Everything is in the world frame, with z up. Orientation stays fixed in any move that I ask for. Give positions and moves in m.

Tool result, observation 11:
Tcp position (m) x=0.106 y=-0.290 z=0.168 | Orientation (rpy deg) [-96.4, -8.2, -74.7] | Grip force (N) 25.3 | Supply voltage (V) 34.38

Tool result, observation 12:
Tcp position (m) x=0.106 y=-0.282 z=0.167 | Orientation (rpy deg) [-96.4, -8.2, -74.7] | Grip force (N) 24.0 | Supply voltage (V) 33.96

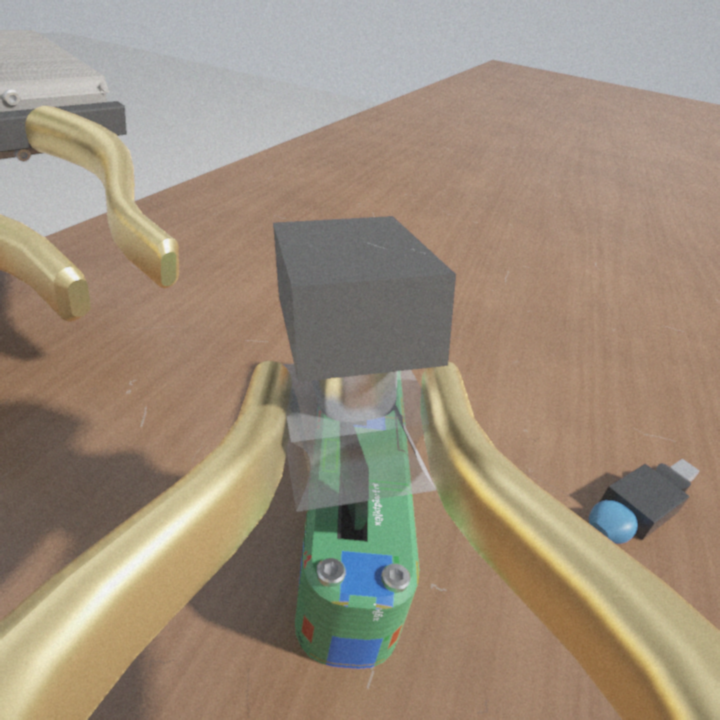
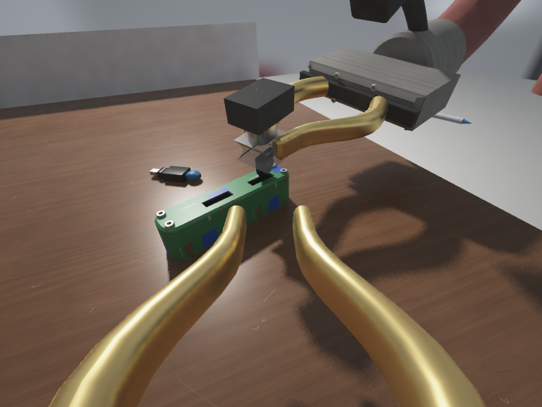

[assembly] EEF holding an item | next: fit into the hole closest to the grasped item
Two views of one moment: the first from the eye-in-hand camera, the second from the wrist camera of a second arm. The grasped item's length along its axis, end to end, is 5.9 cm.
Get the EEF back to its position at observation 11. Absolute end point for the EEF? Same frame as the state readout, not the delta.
x=0.106 y=-0.290 z=0.168
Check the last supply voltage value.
33.96 V
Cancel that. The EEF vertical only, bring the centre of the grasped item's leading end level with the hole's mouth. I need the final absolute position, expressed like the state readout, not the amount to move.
x=0.106 y=-0.282 z=0.165
